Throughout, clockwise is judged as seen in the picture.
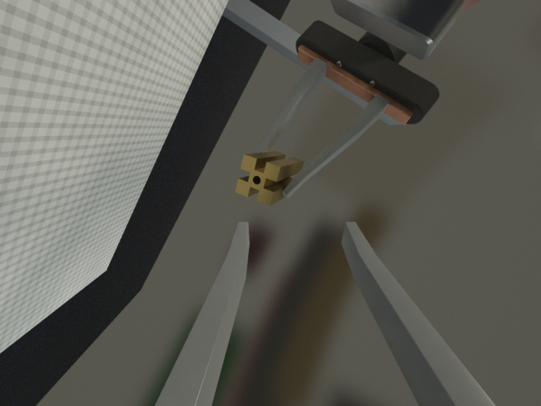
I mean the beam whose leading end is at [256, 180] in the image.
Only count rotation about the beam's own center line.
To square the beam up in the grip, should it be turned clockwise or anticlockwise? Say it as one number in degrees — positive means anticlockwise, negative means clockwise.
-17

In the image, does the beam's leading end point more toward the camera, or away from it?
toward
